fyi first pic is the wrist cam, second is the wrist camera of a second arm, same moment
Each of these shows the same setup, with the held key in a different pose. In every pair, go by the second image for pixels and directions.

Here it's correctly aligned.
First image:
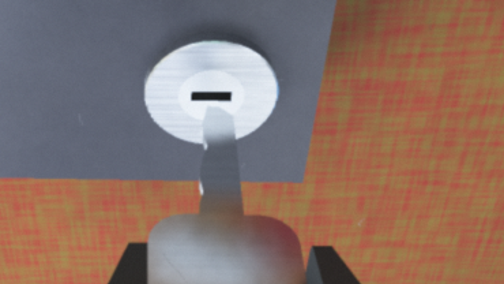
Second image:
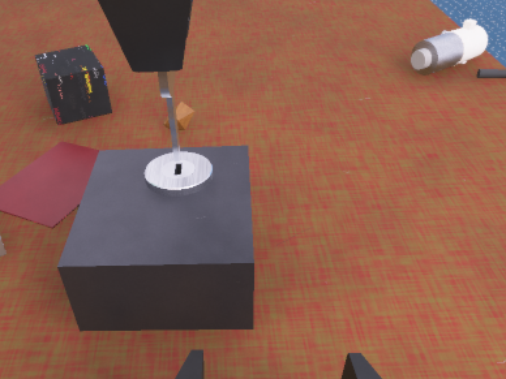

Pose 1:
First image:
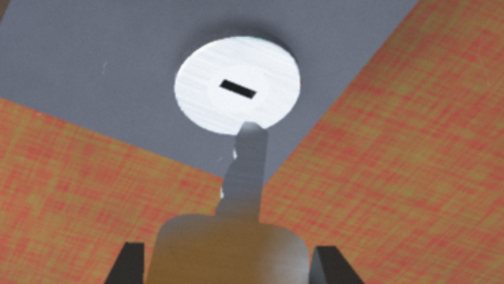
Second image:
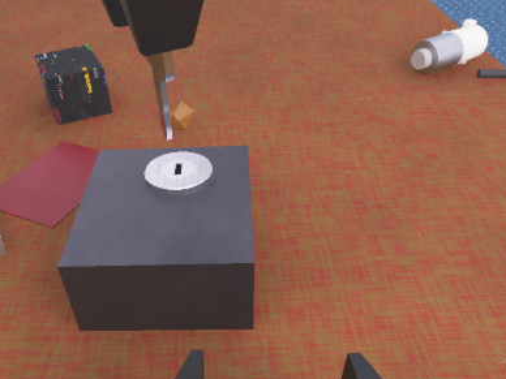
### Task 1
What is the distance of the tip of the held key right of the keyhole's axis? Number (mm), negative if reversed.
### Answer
-3
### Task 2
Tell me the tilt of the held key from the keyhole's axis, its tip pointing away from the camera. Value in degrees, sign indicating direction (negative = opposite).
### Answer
+11.0
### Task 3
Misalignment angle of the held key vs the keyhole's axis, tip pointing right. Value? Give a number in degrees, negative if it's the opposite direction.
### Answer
+1.3
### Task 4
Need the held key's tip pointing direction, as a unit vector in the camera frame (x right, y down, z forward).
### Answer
[0.06, 0.59, 0.80]
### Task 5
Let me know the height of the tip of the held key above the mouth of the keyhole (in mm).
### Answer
15

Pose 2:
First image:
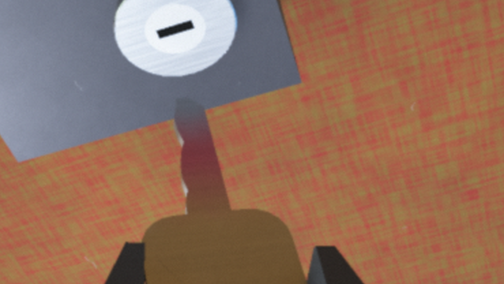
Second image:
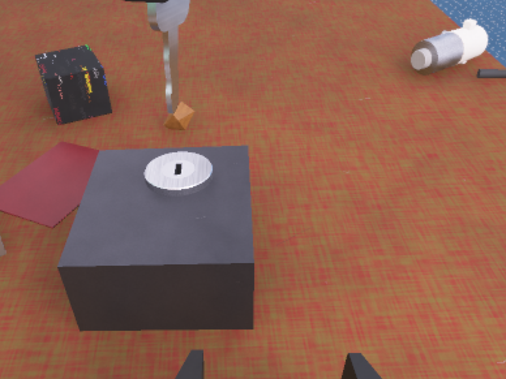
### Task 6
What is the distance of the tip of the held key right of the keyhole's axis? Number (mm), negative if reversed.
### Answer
0
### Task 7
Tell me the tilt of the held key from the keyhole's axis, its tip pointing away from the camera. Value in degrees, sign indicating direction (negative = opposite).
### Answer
-4.3
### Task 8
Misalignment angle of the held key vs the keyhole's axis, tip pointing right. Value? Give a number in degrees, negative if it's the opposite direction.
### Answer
-5.1
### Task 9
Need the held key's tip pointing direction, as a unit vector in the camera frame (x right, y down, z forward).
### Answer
[-0.02, 0.79, 0.61]
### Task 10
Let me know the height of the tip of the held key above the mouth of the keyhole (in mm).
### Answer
26

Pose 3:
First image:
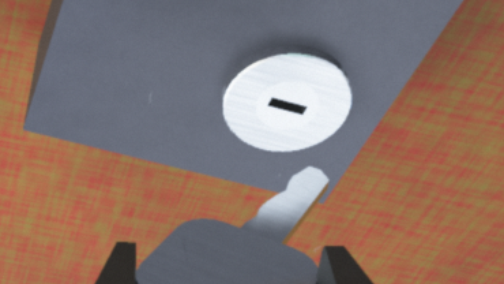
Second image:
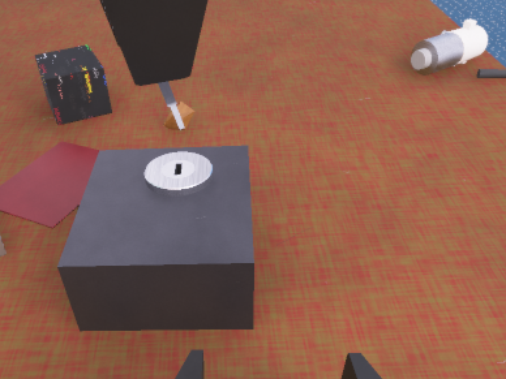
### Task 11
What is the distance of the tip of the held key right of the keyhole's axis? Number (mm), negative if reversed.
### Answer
+3
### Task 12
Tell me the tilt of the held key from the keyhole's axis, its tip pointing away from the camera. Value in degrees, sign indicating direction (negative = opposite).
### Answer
+32.0
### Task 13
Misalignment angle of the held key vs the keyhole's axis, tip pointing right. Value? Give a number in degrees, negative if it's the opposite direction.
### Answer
+8.9
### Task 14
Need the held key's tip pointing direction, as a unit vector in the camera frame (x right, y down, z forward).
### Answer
[0.15, 0.25, 0.96]
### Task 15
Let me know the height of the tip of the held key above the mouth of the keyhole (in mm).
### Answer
17

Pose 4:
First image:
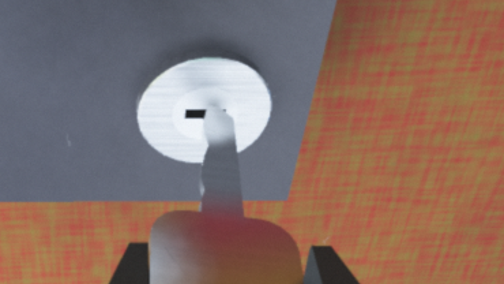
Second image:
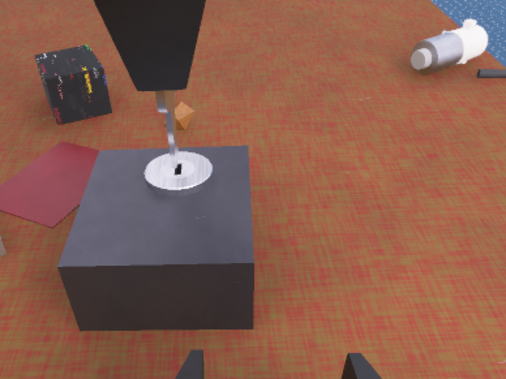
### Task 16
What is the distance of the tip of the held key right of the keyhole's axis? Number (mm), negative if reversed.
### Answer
-1
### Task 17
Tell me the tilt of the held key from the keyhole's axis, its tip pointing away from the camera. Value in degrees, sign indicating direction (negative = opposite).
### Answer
+5.3
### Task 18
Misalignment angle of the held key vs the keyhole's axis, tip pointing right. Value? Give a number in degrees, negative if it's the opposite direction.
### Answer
-1.4
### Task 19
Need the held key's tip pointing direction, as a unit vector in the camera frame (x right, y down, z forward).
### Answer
[0.02, 0.67, 0.74]
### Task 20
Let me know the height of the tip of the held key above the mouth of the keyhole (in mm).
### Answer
1

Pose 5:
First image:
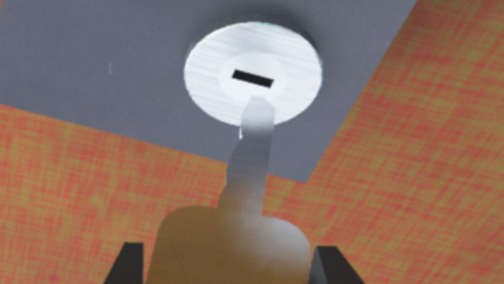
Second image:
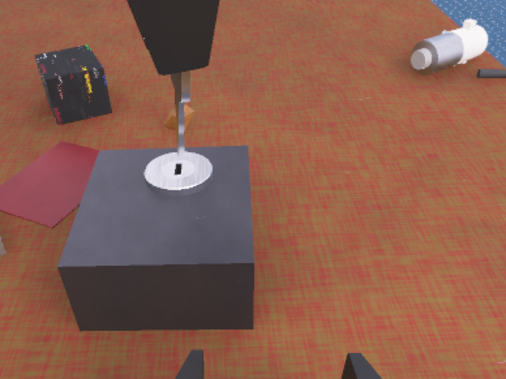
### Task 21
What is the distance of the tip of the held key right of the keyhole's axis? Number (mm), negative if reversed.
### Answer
+2
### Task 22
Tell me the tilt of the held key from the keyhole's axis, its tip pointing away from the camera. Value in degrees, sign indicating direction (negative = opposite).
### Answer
+5.9
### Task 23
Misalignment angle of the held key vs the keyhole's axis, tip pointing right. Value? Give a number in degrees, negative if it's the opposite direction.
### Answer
-3.6
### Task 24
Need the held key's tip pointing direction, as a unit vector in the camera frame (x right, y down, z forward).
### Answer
[-0.02, 0.67, 0.74]
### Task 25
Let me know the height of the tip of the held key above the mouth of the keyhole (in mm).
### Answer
4
